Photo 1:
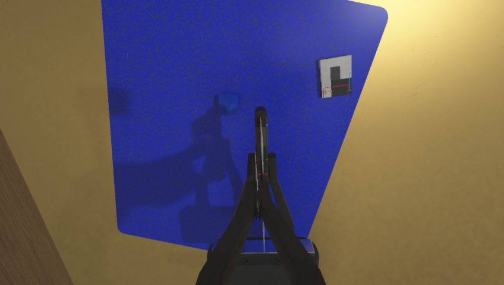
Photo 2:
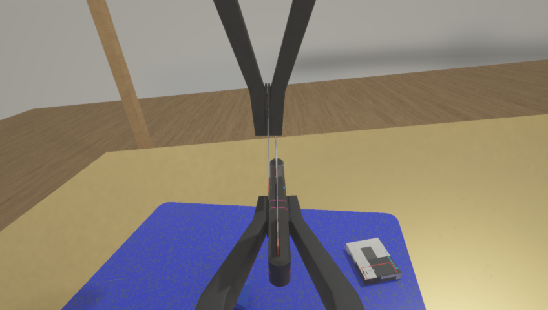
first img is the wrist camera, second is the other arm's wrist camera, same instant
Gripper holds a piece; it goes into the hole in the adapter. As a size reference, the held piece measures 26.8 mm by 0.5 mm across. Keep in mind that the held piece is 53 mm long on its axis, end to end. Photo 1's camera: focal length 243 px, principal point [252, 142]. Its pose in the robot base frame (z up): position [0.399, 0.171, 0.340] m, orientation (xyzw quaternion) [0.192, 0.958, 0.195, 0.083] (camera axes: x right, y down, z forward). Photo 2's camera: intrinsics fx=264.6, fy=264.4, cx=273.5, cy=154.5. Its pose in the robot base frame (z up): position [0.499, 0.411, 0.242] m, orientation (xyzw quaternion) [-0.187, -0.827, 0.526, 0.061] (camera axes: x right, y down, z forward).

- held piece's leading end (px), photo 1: [255, 163]
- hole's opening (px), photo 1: [261, 168]
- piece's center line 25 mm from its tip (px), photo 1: [256, 176]
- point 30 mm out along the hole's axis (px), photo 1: [262, 187]
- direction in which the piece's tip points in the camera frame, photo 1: [-0.02, -0.37, 0.93]
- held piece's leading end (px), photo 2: [268, 188]
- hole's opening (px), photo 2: [276, 194]
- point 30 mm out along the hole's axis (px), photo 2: [276, 154]
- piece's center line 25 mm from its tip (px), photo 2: [268, 155]
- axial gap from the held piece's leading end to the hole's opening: 1 mm
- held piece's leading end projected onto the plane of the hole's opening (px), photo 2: [268, 189]
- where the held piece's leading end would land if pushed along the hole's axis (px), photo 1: [255, 163]

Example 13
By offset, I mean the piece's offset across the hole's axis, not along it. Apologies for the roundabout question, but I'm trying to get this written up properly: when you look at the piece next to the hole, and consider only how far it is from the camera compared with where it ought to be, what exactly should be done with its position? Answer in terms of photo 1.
Move it farther from the camera

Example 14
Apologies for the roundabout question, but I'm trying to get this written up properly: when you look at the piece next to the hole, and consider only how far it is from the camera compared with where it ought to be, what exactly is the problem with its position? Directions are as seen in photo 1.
It's too close to the camera

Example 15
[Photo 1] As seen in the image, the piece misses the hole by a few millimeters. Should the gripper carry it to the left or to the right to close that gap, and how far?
To the right, 5 mm

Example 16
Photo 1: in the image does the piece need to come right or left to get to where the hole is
right
